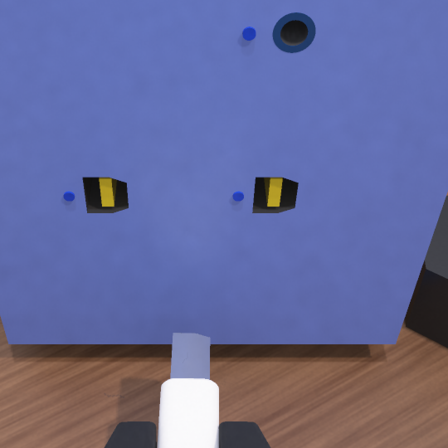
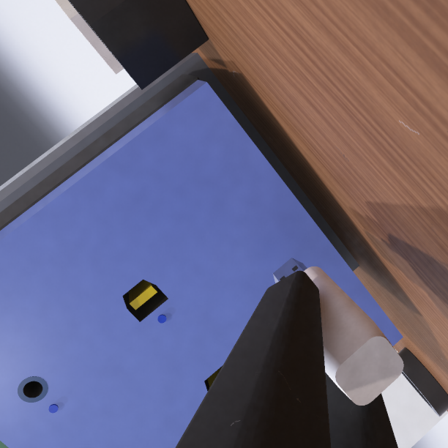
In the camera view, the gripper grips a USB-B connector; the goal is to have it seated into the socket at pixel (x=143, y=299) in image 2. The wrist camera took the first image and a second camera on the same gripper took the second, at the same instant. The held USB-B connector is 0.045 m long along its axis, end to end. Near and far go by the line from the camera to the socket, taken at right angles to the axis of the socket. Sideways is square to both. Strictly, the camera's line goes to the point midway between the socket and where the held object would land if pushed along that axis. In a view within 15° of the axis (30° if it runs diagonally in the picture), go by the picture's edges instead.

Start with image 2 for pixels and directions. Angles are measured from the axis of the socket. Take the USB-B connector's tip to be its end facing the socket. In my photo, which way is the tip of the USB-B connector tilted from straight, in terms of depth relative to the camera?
Toward the camera
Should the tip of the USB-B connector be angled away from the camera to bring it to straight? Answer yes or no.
yes
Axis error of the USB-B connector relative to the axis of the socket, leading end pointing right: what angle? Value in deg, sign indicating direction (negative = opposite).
-1
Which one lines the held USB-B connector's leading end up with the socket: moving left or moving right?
left
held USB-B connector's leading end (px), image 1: (191, 344)
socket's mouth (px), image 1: (275, 195)
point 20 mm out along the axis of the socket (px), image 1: (286, 275)
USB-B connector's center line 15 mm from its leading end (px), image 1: (189, 409)
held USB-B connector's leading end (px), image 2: (290, 276)
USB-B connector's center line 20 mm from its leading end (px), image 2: (319, 310)
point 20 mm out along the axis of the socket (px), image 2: (148, 335)
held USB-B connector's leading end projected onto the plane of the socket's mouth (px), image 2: (279, 262)
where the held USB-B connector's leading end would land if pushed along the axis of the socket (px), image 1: (191, 305)
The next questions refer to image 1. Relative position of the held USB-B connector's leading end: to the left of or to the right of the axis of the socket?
left
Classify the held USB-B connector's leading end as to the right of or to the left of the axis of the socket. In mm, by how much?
17.5 mm left
